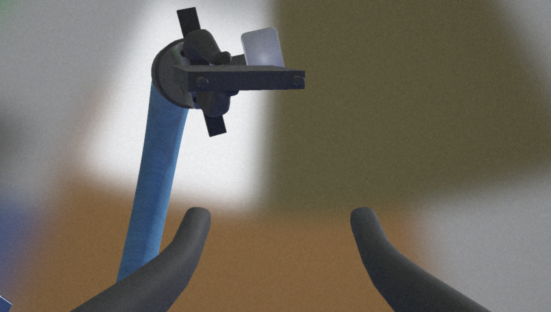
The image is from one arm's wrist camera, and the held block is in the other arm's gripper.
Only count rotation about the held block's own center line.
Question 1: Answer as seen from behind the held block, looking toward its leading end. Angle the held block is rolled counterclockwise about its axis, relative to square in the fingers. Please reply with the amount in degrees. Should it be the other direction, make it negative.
12
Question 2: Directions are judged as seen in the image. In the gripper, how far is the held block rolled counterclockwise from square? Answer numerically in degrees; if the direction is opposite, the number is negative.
-12
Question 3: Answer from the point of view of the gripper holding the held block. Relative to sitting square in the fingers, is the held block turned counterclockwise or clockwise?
Counterclockwise
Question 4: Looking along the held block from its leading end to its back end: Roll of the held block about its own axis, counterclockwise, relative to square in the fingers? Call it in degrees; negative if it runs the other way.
-12
